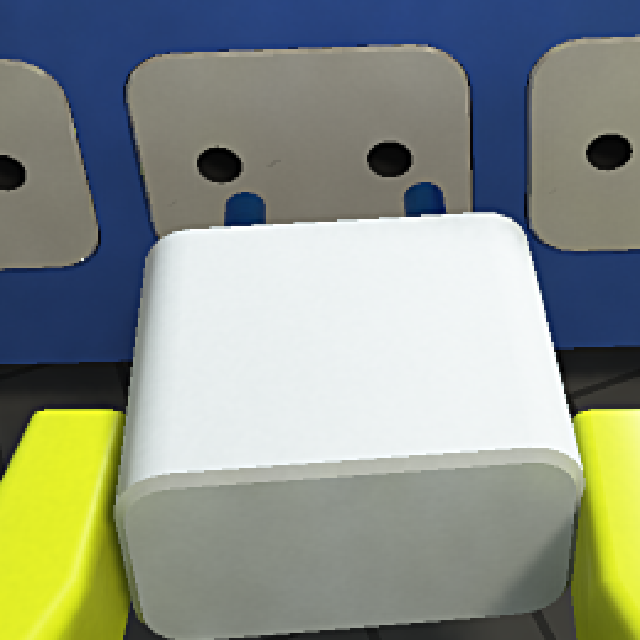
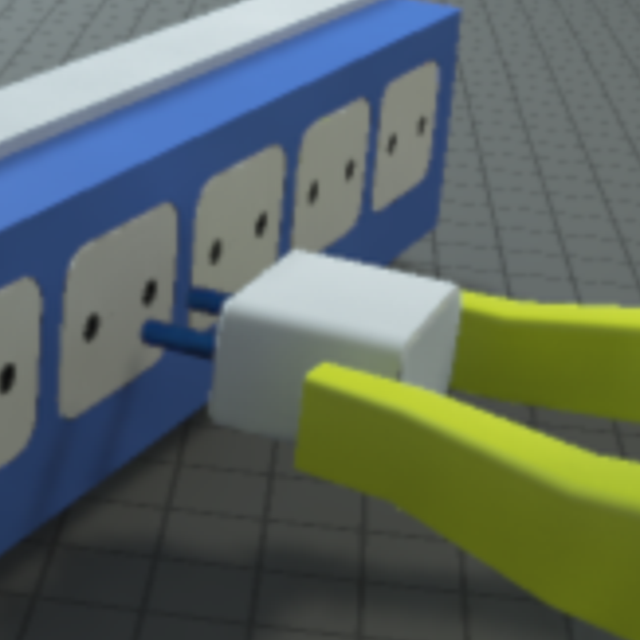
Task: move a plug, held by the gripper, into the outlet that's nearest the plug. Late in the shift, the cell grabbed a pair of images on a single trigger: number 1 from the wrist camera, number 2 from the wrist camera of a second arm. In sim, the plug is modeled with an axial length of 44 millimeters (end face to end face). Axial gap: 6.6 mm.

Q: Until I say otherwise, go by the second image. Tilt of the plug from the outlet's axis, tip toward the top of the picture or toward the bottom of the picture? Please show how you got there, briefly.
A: Tip at (167, 313)
30 mm back along its center line: (341, 353)
If it were straight, that would be at (335, 359)
The difference has a component of 7.1 px toward the top of the picture
At about 6.38 px/mm, that's 7.1 / 6.38 = 1.1 mm
Its back end leans asin(1.1 / 30) = 2° that way, so its tip points toward the bottom of the picture
Answer: Down

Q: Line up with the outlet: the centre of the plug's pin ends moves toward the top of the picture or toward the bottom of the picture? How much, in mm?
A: 1.4 mm down

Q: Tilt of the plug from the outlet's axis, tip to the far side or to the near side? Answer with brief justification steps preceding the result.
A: Tip at (167, 313)
30 mm back along its center line: (341, 353)
If it were straight, that would be at (335, 359)
The difference has a component of 5.0 px to the far side
At about 2.06 px/mm, that's 5.0 / 2.06 = 2.4 mm
Its back end leans asin(2.4 / 30) = 5° that way, so its tip points to the near side
Answer: Near side

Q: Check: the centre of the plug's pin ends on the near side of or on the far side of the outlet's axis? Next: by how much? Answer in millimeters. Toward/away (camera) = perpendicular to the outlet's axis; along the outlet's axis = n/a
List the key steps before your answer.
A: The second image: tip at (167, 313), outlet at (121, 309)
The first image: tip at (334, 200), outlet at (304, 162)
Let g be the gap along the axis, d the offset away from the second image's camera, and s the offset downward in the second image
s ≈ -1.4 mm
In the second image it looks 7.4 mm out along the axis: 0.9 g + 0.44 d = 7.4
In the first image it looks 3.7 mm across the axis (right is positive): 0.97 d - 0.25 s = 3.7
Solving: g = 6.5 mm, d = 3.5 mm
Answer: 3.5 mm to the far side

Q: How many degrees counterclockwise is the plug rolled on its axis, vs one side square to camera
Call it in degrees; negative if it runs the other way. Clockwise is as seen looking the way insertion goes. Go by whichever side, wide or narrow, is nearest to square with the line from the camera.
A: +22
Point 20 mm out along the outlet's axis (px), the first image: (290, 286)
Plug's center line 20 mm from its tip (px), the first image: (342, 333)
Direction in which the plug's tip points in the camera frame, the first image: [-0.09, -0.57, 0.82]
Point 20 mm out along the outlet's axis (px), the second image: (230, 339)
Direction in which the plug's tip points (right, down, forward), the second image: [-0.85, -0.21, 0.49]
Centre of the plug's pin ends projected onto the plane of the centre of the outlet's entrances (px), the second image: (132, 303)
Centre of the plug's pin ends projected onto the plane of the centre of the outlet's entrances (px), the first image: (337, 162)
